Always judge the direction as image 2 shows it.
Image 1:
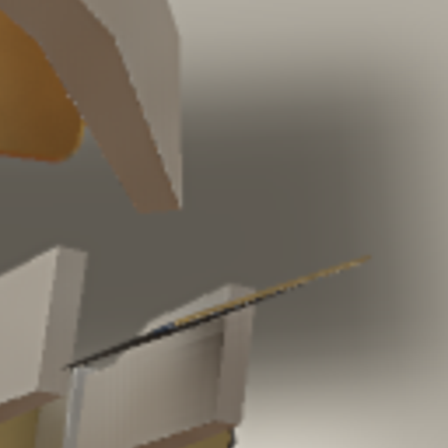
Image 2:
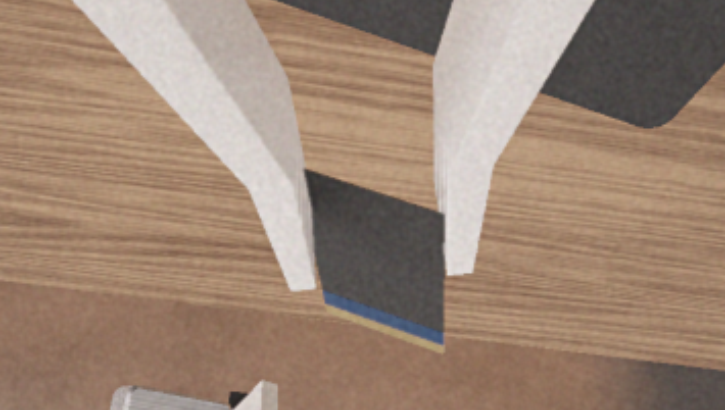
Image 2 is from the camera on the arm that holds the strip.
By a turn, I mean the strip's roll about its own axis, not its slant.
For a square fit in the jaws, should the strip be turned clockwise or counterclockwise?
counterclockwise

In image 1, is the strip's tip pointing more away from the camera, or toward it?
toward

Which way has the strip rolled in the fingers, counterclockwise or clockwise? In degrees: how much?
clockwise, 28 deg
